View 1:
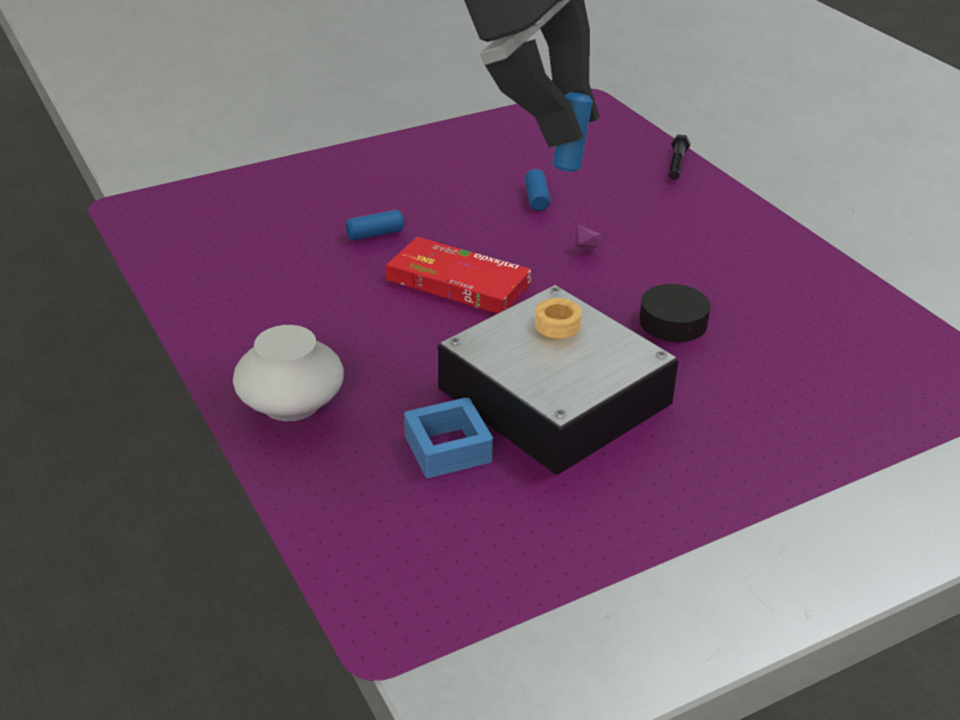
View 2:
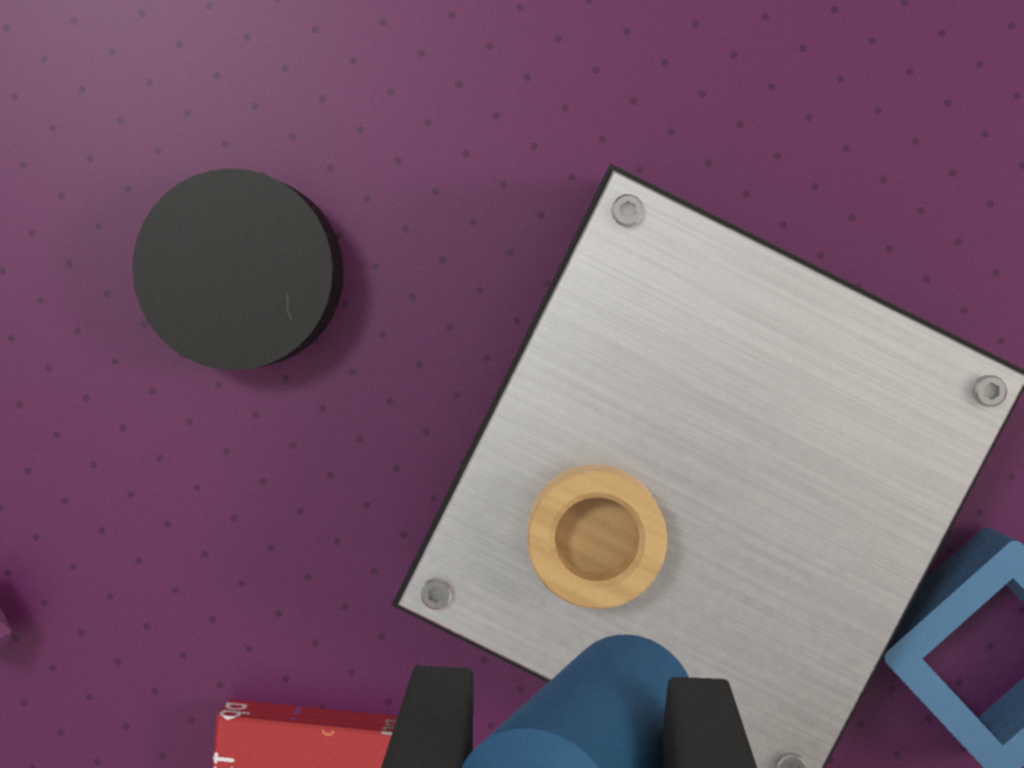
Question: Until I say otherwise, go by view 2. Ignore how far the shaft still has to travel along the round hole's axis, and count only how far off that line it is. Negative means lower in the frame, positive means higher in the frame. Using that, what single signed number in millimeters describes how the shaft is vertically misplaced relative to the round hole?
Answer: -0.9 mm

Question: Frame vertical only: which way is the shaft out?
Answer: Toward the bottom

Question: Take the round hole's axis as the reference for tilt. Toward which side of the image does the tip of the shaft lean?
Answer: Right
